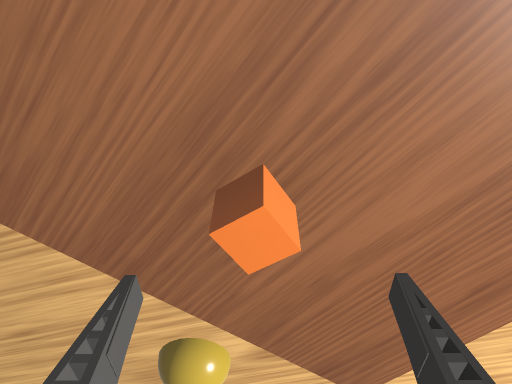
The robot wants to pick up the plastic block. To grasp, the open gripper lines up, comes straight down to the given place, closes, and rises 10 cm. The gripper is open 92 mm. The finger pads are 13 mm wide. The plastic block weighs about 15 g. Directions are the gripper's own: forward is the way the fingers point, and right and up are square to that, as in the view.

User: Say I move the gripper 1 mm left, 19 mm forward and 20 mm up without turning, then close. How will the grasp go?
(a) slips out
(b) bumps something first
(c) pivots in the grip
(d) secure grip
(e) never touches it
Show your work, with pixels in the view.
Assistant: Open fingertips: [139, 211] and [383, 208]
Their height above the table: 17 mm
Way in: clear.
The fingers overlap it by 10 mm from their tips.
Width at the pads: 30 mm
Once gripped, the pads press on it about 10° from head-on.
Weight: about 15 g
Center of mass: [255, 218], 7 mm horizontally from the middle of where it's gripped
The pads can hold that.
Answer: d
